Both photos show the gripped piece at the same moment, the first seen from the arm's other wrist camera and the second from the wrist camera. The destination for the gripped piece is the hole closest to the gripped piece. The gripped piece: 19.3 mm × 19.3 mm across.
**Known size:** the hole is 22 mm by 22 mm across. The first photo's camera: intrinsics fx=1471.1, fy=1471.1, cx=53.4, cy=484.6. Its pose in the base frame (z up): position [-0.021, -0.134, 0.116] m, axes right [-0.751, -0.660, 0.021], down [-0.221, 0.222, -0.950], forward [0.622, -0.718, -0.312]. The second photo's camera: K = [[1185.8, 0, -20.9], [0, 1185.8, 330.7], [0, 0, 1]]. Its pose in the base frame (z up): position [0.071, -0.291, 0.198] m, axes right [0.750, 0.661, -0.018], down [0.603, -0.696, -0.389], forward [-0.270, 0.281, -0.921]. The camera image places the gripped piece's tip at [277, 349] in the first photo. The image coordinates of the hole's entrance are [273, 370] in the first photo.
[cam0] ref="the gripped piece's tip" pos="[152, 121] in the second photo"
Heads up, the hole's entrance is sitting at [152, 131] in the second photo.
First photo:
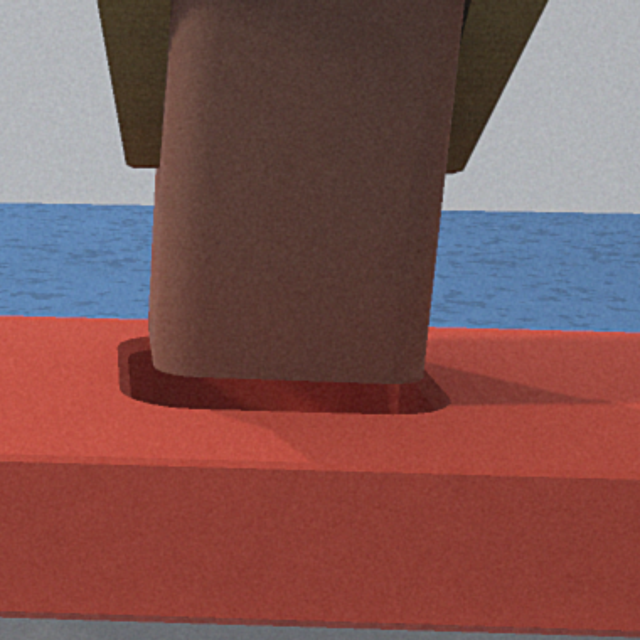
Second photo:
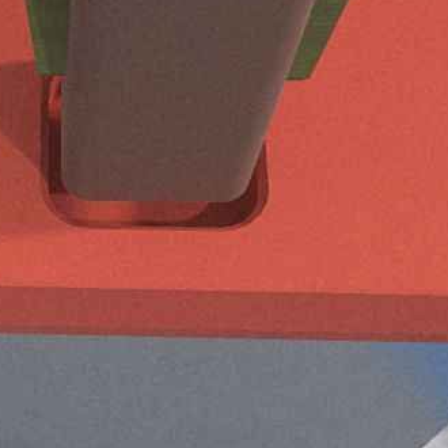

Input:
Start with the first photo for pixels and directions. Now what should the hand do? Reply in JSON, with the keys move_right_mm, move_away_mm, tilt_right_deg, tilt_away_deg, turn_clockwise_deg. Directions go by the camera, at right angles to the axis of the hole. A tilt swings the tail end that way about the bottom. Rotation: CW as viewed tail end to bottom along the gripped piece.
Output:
{"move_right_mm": -0.2, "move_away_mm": 0.1, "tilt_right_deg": 0, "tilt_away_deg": 0, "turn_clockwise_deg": 0}

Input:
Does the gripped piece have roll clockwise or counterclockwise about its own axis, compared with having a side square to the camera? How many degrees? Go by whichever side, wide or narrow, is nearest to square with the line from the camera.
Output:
Counterclockwise, 7 degrees

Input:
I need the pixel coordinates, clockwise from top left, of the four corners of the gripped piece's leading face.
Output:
[146, 319], [381, 327], [431, 385], [154, 375]

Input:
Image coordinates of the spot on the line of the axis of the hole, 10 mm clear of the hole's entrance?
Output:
[282, 240]

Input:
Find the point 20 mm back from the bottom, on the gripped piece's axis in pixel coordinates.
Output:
[298, 78]

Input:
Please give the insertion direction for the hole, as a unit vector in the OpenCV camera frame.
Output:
[-0.02, 0.95, 0.31]

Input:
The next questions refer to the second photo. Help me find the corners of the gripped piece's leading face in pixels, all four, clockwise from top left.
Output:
[61, 44], [240, 46], [250, 202], [60, 200]

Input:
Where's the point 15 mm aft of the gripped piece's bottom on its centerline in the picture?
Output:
[170, 32]

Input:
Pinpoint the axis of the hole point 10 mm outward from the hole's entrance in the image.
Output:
[164, 76]

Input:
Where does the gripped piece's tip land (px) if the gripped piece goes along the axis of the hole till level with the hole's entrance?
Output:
[151, 129]

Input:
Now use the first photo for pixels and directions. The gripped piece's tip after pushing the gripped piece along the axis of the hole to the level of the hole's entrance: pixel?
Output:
[275, 371]
